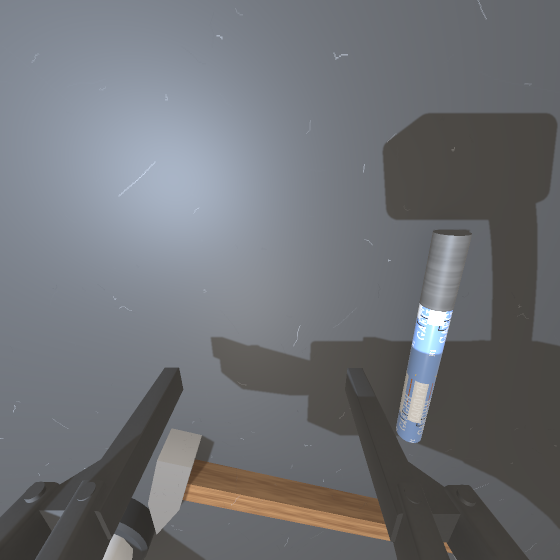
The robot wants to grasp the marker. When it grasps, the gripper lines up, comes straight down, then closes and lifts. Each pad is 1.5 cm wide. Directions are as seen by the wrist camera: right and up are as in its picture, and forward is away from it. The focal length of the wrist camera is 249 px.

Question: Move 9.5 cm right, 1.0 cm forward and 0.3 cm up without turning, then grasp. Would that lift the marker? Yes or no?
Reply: No

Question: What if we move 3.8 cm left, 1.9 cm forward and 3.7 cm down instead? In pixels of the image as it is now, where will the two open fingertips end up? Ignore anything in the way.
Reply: [129, 430] and [271, 430]

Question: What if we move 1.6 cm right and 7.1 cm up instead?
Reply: [213, 237] and [378, 237]

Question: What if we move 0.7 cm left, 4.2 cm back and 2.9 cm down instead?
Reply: [110, 514] and [358, 516]

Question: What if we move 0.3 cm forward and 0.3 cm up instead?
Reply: [183, 371] and [344, 371]
